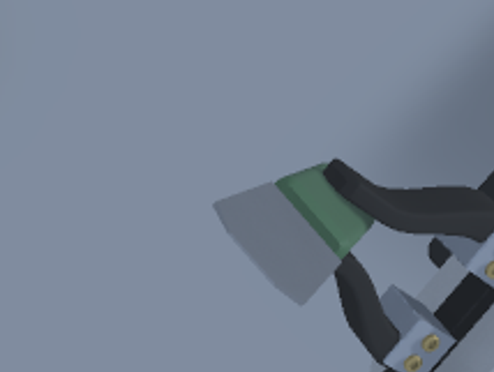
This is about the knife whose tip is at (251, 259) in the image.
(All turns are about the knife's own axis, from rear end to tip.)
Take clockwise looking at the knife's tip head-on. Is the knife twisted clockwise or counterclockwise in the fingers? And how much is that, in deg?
clockwise, 9°
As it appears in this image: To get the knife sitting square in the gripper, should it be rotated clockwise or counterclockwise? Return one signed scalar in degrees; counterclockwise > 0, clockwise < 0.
9
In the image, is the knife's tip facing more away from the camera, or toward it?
toward
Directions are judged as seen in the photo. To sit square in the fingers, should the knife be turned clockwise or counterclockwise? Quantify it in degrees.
counterclockwise, 9°
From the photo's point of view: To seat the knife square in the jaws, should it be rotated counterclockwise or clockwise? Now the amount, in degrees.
counterclockwise, 9°
